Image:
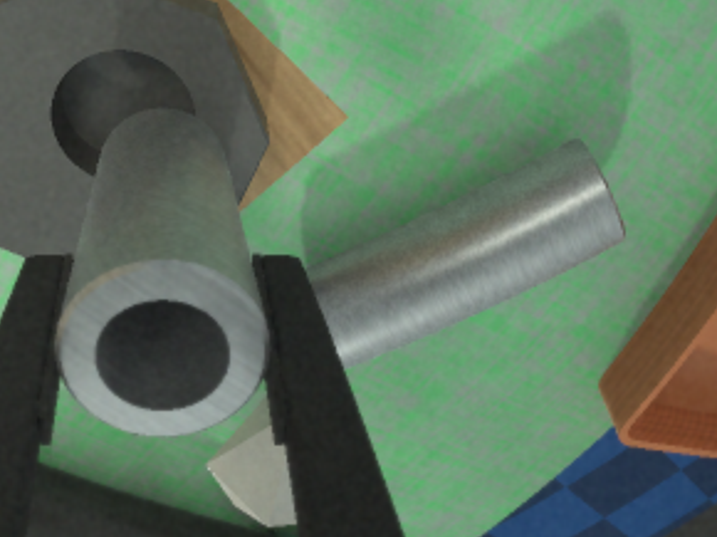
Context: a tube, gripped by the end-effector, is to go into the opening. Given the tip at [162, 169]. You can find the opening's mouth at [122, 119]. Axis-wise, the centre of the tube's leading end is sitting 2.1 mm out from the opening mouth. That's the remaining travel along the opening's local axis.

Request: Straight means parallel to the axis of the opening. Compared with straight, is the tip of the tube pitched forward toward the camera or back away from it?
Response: The tip is pitched back away from the camera.
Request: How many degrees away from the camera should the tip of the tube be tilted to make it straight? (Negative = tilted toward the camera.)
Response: -8.7°
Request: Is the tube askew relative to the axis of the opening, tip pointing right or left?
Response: left
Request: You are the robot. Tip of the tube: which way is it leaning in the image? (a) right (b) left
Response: b
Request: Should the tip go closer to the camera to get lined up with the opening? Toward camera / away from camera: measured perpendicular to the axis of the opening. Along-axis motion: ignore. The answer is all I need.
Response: yes
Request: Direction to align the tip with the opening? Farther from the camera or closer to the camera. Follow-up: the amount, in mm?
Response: closer, 8.1 mm
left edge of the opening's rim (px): [51, 103]
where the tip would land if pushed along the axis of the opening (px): [163, 164]
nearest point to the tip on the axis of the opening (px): [121, 123]
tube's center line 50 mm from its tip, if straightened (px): [138, 319]
